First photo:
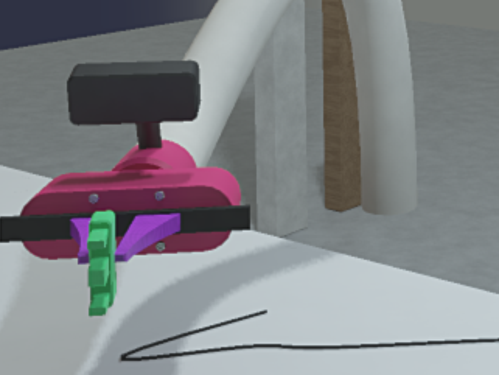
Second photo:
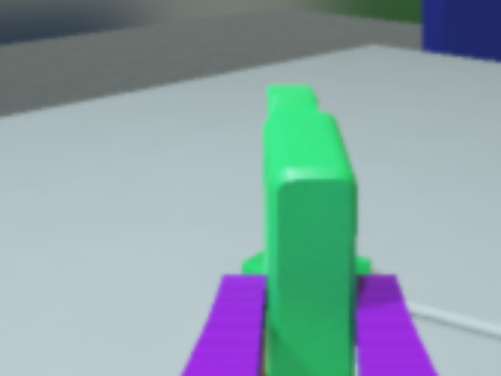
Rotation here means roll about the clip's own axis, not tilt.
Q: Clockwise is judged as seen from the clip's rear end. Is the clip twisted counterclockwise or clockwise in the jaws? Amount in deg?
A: 0 deg
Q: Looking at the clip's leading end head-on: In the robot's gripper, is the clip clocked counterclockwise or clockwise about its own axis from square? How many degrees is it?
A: 0 deg
